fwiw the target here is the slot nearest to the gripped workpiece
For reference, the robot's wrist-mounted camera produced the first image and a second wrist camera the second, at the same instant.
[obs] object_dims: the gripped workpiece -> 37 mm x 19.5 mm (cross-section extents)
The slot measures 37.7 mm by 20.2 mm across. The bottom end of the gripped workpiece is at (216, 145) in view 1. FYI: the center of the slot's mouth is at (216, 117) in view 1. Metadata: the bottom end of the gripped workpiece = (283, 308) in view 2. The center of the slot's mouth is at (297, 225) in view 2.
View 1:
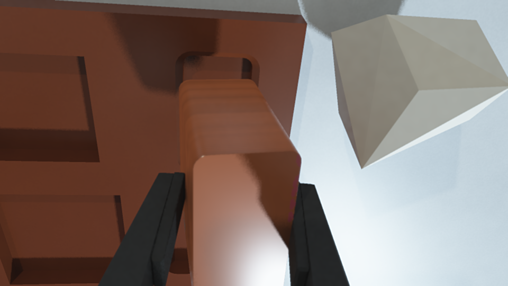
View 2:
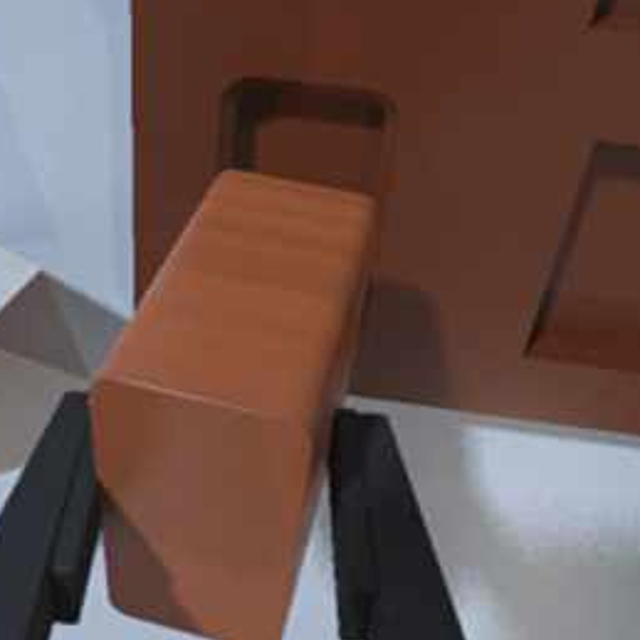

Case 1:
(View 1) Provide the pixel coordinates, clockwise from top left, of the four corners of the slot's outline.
(182, 57), (253, 60), (244, 167), (183, 166)

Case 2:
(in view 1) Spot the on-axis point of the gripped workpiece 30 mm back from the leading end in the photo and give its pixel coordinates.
(238, 216)

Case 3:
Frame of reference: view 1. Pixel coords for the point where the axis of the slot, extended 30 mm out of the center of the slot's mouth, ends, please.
(217, 177)

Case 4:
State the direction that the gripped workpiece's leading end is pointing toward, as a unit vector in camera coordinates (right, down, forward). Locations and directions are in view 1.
[-0.22, -0.48, 0.85]

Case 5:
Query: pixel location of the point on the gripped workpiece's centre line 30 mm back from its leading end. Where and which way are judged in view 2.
(213, 488)

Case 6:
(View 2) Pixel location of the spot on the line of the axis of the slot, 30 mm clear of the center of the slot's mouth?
(275, 351)

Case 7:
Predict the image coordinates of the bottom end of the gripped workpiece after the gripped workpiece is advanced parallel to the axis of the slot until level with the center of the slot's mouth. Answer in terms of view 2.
(296, 237)

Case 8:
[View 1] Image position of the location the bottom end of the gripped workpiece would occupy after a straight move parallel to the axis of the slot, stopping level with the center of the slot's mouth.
(216, 111)

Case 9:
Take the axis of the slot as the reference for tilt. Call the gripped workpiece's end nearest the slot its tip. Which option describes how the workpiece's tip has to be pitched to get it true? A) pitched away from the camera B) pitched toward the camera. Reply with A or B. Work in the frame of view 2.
A

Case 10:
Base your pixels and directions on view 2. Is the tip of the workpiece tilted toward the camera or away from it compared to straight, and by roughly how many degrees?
Toward the camera, 5°

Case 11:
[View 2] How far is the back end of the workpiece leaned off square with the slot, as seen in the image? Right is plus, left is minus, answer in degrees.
-7°

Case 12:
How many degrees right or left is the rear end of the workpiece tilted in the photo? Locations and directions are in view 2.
7° left.

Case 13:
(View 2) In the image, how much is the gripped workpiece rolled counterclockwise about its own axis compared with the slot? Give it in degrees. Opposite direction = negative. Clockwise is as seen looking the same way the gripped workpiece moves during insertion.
0

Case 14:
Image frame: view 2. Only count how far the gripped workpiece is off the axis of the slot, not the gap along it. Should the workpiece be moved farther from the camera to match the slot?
No

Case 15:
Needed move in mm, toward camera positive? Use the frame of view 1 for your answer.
-2 mm

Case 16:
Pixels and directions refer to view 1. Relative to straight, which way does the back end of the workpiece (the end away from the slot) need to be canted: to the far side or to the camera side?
Far side

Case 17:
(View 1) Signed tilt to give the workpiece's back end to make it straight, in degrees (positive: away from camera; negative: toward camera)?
+4°
